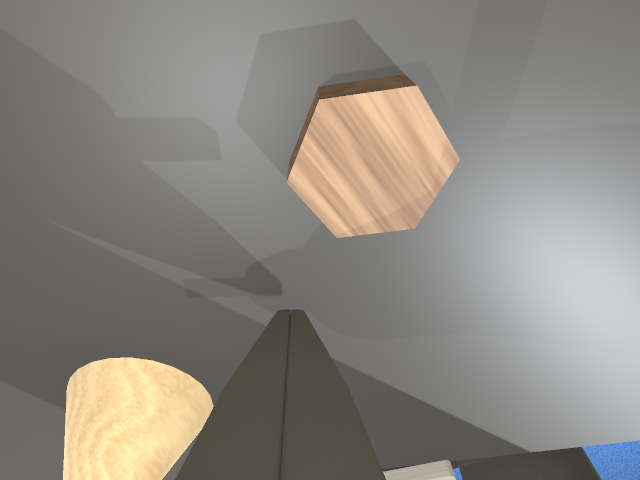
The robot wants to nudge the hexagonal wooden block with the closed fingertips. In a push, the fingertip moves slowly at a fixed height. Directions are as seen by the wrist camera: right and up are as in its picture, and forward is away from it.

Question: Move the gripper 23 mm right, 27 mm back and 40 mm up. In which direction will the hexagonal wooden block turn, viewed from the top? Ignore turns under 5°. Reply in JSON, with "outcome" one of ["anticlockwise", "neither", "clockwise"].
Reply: {"outcome": "neither"}
